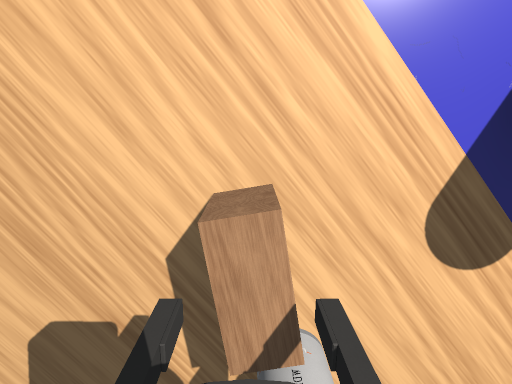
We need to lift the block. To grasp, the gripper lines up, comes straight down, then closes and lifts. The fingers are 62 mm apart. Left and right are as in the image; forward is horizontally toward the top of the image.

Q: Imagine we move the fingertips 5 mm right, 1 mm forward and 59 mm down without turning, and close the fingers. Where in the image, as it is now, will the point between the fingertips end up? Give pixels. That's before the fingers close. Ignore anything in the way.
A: (257, 256)

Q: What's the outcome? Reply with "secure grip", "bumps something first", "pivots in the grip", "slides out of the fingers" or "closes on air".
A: secure grip

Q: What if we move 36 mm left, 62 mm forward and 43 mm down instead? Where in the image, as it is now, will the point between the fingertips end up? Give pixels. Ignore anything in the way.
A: (184, 167)

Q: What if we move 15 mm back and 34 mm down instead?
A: (249, 298)

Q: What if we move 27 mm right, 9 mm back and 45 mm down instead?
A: (292, 279)

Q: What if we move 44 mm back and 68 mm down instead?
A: (250, 308)

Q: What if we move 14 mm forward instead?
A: (249, 282)

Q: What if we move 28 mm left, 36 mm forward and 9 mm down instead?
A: (188, 230)

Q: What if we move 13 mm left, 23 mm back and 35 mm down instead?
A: (228, 310)

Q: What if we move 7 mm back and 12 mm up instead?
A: (249, 339)
